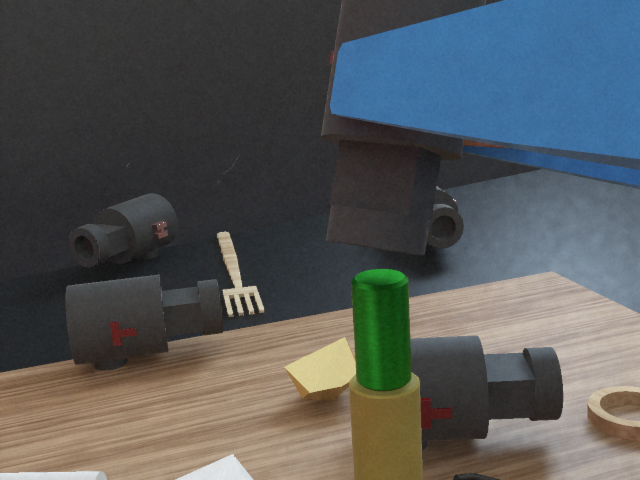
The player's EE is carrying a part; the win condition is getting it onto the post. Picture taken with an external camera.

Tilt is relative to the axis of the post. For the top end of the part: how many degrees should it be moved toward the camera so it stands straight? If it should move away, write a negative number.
+16.3°
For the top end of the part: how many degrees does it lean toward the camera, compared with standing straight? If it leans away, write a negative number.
-16.3°
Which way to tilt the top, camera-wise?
Toward the camera.
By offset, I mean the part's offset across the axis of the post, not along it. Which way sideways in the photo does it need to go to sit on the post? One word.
right
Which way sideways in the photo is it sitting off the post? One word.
left
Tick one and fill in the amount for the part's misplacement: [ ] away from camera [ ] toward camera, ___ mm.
Toward camera, 4.7 mm
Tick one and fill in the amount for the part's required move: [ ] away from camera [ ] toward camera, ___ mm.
Away from camera, 4.7 mm
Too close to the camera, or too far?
Too close.
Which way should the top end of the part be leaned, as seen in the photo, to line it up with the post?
Left
